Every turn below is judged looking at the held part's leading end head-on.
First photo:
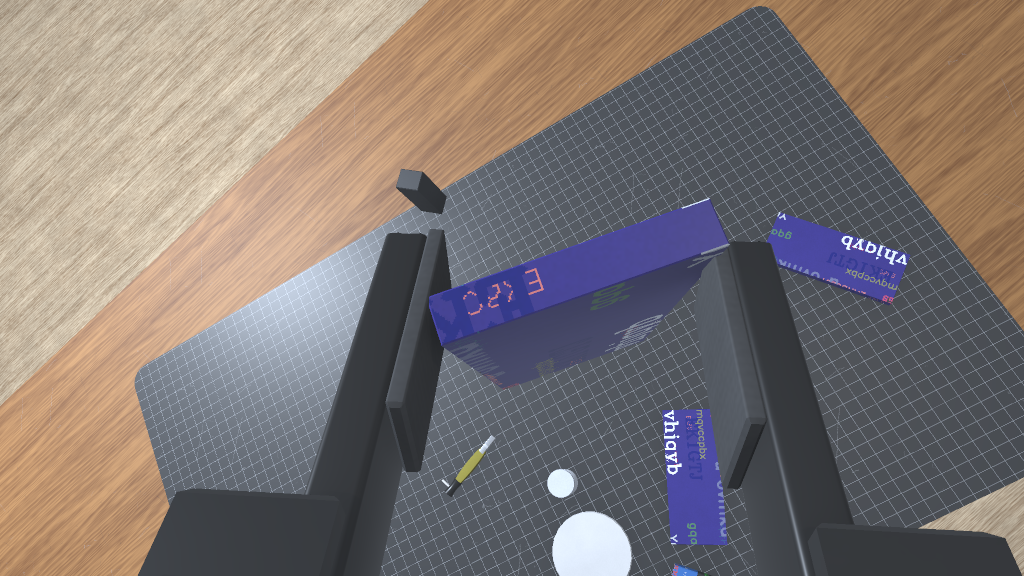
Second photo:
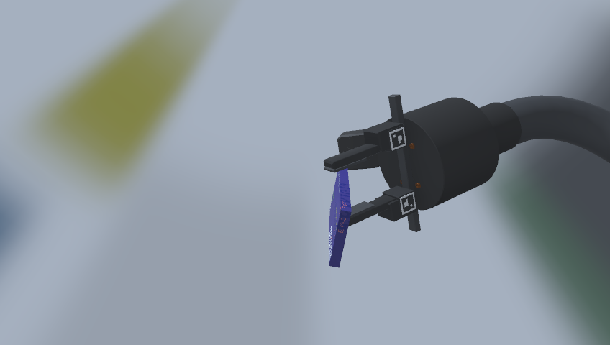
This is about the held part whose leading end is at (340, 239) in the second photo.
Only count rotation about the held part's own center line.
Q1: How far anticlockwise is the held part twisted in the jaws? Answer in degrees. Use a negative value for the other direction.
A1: -22
